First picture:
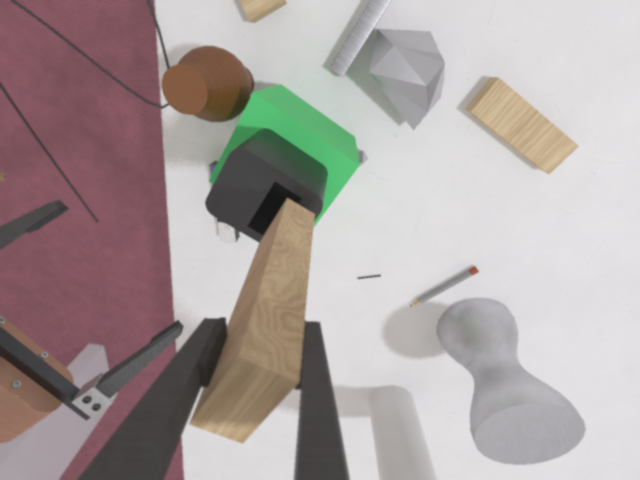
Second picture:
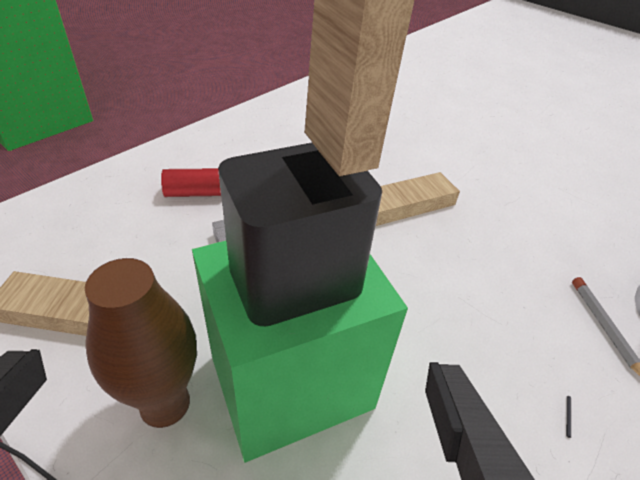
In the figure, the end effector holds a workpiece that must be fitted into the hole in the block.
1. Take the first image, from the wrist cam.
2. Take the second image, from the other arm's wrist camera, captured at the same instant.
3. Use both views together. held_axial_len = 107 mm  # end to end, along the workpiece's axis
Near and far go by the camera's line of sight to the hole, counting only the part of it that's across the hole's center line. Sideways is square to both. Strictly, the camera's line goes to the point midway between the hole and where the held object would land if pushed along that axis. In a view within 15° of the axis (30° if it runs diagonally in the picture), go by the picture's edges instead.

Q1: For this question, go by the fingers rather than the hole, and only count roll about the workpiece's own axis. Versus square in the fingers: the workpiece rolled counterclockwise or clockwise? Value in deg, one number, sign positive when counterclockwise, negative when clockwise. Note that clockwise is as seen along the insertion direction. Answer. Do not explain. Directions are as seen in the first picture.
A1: -30
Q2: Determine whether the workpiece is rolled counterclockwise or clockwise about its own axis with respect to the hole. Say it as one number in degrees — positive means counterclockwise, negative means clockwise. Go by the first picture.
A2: 1
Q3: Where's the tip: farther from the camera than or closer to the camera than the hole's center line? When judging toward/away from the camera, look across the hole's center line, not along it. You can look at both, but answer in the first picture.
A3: farther
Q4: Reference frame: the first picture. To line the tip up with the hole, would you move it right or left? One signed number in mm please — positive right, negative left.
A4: -10
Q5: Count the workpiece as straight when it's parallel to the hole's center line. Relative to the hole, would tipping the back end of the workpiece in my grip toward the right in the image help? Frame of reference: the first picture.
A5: No
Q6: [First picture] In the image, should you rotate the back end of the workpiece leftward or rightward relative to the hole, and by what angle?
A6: Leftward, 2°
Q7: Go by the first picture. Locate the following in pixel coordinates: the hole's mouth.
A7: (273, 212)
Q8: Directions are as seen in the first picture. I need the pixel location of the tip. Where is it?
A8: (286, 229)
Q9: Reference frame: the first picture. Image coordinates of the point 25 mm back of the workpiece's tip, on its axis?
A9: (280, 252)
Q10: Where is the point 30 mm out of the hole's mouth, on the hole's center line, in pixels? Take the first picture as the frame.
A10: (262, 236)
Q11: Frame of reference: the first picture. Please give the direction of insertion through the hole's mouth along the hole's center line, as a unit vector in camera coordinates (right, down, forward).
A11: [0.06, -0.47, 0.88]
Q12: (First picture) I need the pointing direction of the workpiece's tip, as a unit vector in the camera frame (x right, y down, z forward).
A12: [0.02, -0.48, 0.88]
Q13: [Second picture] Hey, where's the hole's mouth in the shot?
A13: (315, 175)
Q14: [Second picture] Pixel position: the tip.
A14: (339, 149)
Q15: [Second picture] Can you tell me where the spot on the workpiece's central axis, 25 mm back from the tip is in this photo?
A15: (347, 92)
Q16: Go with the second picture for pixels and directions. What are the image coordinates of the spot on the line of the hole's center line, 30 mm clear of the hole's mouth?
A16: (320, 111)
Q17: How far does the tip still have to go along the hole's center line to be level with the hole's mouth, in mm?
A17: 11 mm
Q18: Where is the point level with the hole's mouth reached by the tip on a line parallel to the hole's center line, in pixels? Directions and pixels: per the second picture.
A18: (337, 170)
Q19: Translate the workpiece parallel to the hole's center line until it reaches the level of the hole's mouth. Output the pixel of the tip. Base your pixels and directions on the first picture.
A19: (288, 221)
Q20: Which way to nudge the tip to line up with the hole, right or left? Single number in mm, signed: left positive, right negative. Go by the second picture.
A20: 9
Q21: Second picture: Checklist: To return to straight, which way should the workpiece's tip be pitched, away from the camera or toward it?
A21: The tip should be pitched 2° away from the camera.
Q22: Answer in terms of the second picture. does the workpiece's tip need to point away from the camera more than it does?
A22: yes
